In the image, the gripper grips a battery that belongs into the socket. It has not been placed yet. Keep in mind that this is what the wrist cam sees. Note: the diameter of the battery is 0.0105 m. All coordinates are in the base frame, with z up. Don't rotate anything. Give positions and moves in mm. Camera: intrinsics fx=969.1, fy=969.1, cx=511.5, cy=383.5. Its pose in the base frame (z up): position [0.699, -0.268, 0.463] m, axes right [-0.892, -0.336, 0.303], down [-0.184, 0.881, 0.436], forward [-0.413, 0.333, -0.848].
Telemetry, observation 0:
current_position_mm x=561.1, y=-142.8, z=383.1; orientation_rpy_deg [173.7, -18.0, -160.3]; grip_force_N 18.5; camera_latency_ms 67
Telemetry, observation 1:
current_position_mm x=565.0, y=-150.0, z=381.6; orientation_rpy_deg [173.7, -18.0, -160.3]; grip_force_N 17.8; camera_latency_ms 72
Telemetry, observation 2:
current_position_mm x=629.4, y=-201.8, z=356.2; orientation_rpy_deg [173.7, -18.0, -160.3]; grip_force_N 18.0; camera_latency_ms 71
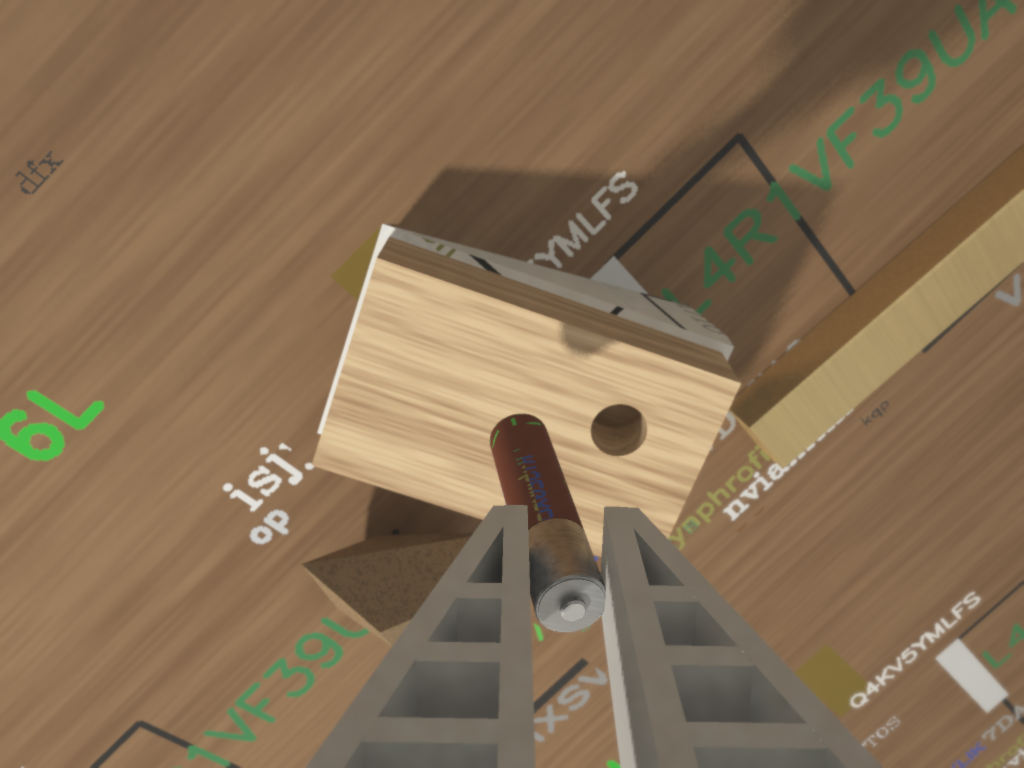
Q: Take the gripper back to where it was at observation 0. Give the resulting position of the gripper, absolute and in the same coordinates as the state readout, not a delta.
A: x=561.1, y=-142.8, z=383.1

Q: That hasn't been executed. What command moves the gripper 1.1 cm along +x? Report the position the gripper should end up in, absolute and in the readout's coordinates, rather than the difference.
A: x=640.4, y=-201.8, z=356.2

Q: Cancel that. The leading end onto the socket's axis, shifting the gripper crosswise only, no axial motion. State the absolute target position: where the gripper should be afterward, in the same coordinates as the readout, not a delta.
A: x=608.6, y=-201.0, z=363.4

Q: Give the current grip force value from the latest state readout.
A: 18.0 N
